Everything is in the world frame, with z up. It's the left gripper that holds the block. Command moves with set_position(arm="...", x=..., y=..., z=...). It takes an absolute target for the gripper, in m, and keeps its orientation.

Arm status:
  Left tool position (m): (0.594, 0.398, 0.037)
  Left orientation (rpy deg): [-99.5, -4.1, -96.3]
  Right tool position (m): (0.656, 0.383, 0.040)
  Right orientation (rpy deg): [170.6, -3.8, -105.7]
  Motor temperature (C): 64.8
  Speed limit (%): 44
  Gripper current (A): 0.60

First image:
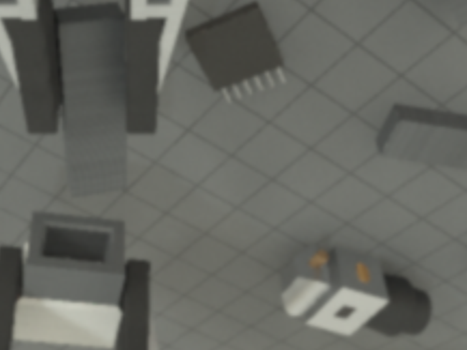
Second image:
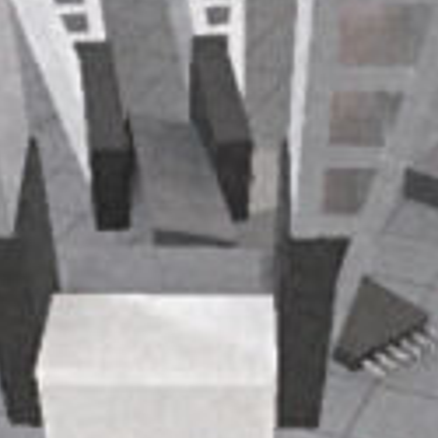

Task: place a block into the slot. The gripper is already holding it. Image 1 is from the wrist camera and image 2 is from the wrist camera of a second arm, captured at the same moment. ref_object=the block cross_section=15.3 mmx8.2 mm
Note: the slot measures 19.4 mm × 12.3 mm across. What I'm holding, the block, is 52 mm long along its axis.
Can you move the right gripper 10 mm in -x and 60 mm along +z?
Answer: set_position(arm="right", x=0.646, y=0.383, z=0.100)
